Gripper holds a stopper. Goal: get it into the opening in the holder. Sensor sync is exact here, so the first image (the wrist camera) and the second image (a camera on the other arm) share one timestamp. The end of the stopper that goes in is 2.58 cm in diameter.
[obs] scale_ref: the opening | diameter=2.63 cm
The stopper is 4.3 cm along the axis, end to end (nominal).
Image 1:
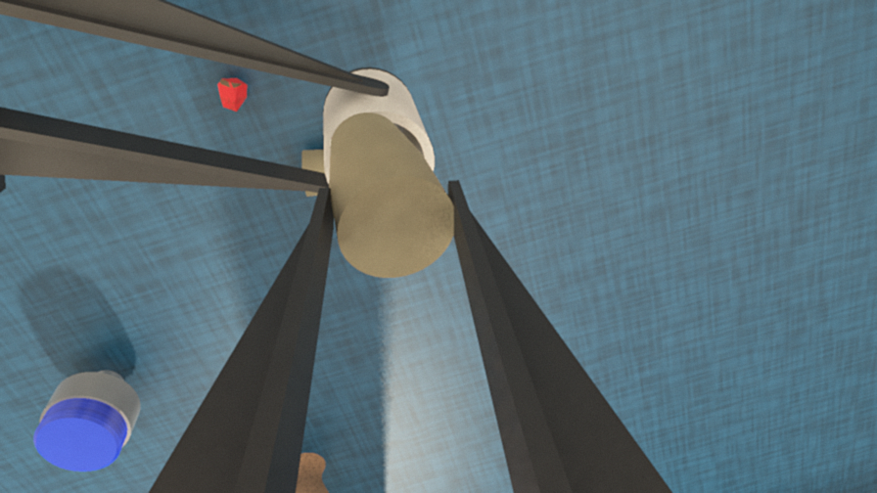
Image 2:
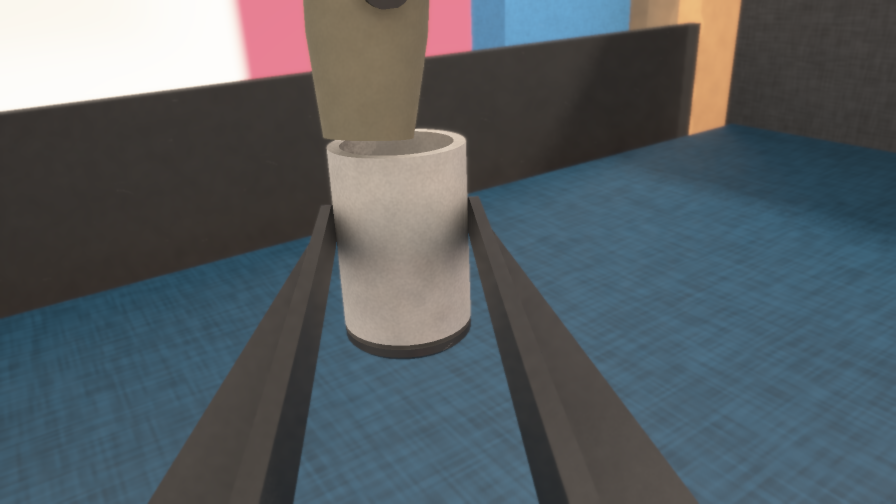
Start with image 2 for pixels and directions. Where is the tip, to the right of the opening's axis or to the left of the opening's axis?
left
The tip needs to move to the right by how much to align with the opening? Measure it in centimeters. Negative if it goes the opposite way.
+0.6
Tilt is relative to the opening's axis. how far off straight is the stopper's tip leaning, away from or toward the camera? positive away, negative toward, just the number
-7°
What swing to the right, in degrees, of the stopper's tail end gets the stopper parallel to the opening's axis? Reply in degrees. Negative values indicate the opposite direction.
-4
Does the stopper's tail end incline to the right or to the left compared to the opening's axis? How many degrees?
4 deg right
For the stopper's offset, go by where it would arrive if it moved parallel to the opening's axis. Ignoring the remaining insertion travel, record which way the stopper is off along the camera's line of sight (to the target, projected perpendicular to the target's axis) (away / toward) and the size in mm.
Toward, 5 mm
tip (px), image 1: (366, 145)
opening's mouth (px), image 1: (379, 164)
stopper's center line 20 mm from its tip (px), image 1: (379, 180)
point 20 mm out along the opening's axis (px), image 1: (385, 194)
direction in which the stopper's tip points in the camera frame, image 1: [-0.26, -0.56, 0.79]
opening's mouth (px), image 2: (396, 142)
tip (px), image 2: (368, 137)
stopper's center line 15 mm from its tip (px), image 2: (367, 66)
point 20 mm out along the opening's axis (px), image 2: (390, 51)
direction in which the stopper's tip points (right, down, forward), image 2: [-0.01, 0.97, 0.24]
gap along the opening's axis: 0.3 cm
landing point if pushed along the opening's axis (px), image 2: (369, 148)
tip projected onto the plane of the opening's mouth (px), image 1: (365, 142)
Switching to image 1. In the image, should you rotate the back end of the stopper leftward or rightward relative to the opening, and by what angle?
Leftward, 5°
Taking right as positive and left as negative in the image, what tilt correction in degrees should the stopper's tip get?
5°
